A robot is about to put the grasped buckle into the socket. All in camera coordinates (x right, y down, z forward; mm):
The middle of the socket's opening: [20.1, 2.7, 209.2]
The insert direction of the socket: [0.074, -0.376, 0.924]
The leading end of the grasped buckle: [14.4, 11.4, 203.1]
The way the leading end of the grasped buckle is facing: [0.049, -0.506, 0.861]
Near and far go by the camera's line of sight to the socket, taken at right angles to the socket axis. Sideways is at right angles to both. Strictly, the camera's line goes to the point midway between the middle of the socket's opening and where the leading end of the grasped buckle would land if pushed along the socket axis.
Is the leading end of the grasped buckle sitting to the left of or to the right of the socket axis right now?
left
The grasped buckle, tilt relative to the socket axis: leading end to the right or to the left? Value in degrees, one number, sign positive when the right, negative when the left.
-1.1
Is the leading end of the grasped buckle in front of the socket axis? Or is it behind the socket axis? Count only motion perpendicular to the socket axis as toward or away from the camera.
behind
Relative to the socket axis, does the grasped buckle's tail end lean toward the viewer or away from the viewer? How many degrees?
away, 8.3°
